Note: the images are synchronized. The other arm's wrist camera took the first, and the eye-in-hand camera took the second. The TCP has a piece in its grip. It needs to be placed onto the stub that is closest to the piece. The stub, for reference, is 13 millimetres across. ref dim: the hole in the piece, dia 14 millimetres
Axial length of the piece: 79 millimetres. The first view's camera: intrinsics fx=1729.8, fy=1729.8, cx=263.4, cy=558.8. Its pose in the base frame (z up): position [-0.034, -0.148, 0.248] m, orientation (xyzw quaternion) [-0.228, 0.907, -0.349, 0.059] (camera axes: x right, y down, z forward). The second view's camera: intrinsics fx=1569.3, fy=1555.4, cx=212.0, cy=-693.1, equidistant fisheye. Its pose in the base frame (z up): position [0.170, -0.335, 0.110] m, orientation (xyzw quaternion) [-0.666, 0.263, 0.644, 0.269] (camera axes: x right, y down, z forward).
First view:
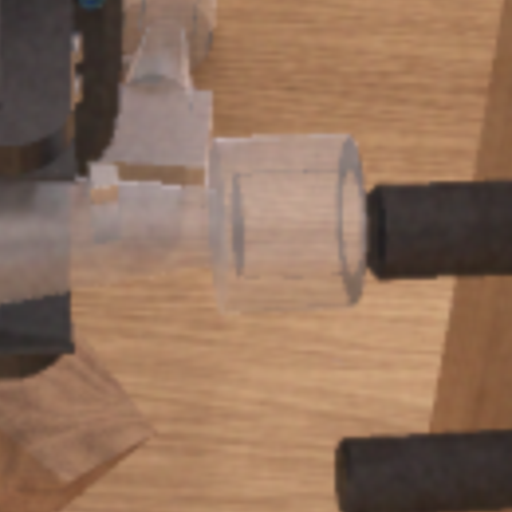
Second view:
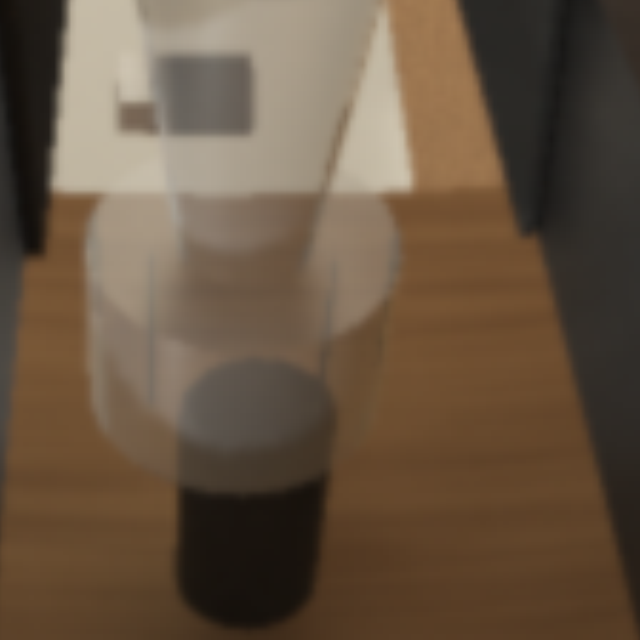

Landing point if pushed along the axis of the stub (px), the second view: x=234, y=407

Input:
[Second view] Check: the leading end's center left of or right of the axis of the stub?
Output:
Left

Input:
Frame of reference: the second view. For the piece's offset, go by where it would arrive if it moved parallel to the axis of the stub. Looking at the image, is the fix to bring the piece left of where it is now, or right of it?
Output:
The fix is to bring it right.
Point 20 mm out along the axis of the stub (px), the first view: x=224, y=238
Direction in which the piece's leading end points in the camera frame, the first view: [0.99, -0.06, 0.12]
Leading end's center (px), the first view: x=351, y=221
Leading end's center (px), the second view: x=235, y=387
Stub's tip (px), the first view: x=370, y=233
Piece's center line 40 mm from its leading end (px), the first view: x=53, y=234
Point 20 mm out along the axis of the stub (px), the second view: x=269, y=250
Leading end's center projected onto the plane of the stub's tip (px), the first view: x=372, y=220

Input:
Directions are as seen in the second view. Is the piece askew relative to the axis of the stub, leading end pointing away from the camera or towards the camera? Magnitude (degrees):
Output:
0°
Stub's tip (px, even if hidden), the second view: x=258, y=406
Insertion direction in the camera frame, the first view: [0.99, -0.06, 0.12]
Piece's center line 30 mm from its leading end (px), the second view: x=250, y=130

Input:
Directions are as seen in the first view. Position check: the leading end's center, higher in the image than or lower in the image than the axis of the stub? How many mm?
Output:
Higher, 2 mm

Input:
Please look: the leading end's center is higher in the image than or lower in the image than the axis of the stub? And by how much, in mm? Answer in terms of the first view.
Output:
Higher, 2 mm
